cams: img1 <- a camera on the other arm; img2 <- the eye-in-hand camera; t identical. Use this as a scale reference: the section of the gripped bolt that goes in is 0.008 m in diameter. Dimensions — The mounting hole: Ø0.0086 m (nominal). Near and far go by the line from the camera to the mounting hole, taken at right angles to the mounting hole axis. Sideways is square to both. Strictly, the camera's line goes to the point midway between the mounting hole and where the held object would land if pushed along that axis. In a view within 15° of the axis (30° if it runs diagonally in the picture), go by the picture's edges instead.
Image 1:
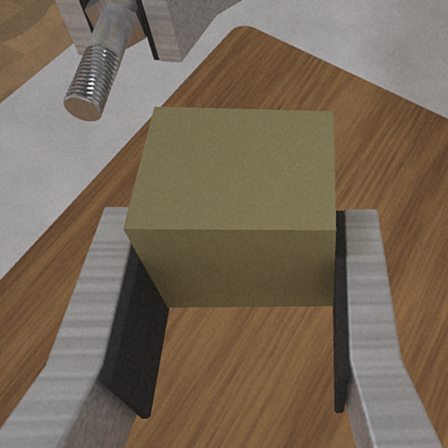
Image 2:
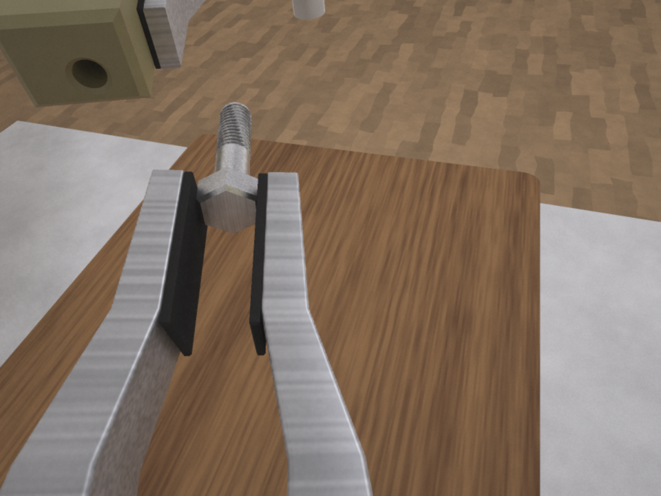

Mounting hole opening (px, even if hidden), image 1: (243, 163)
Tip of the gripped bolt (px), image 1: (82, 109)
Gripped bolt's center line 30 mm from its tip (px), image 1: (116, 22)
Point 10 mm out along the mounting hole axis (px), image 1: (247, 129)
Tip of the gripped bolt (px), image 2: (235, 115)
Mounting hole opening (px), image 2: (89, 77)
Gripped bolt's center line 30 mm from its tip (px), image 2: (230, 194)
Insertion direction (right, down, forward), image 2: [-0.17, -0.79, 0.59]
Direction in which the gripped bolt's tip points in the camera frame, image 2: [-0.10, -0.75, 0.65]
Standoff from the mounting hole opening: 18.1 mm
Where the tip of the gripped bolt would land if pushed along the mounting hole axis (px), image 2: (232, 74)
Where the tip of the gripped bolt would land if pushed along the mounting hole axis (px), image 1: (60, 169)
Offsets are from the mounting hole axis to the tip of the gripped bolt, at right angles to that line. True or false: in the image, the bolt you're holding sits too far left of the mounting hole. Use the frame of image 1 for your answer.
True
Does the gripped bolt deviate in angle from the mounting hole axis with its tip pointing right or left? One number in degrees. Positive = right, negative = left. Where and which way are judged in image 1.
-2
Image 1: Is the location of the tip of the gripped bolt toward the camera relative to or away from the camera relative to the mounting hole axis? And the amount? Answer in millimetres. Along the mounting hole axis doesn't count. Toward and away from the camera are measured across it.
Away, 17.6 mm
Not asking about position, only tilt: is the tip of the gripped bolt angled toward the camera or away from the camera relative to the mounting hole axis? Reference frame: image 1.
Away
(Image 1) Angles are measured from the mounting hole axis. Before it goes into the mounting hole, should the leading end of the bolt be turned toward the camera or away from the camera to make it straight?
toward
